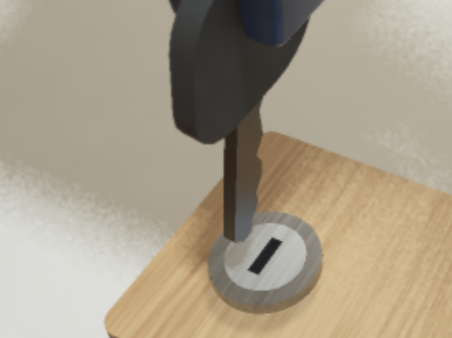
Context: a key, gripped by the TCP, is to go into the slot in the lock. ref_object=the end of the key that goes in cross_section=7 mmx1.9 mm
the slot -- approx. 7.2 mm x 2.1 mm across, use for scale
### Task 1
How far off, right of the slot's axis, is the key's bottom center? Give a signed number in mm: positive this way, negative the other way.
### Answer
-2.7

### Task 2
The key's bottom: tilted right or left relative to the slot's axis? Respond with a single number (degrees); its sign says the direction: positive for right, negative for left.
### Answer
-7

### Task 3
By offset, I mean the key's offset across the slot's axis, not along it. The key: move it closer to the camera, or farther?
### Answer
Farther

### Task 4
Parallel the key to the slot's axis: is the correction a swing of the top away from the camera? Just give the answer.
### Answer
yes

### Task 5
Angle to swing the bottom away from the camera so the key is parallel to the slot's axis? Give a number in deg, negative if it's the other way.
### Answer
-7

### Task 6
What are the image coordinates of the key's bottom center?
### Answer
(242,233)

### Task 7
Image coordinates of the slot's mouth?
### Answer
(265,255)

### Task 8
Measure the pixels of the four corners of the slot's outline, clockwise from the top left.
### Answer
(271,237), (283,241), (258,275), (247,270)

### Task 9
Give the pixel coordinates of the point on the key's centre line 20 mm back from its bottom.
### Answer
(245,148)

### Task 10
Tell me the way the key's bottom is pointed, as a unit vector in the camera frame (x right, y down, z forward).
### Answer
[-0.16, 0.69, 0.71]

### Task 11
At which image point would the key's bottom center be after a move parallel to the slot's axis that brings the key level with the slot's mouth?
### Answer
(250,274)
